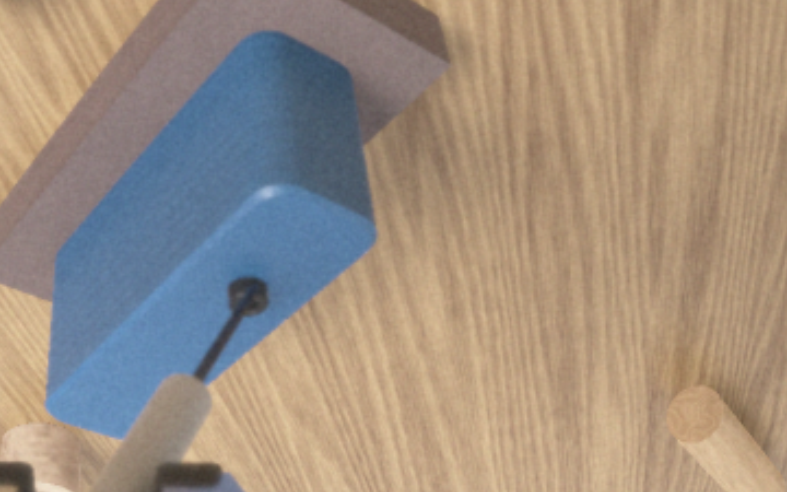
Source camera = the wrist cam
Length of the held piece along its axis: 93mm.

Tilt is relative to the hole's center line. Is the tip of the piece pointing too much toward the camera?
No
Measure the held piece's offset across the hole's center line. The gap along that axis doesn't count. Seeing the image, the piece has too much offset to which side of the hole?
The right
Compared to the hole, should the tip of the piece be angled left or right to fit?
Left.
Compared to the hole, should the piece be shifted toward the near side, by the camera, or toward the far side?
Toward the far side, 8.5 mm.
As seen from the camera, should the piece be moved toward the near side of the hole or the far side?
far
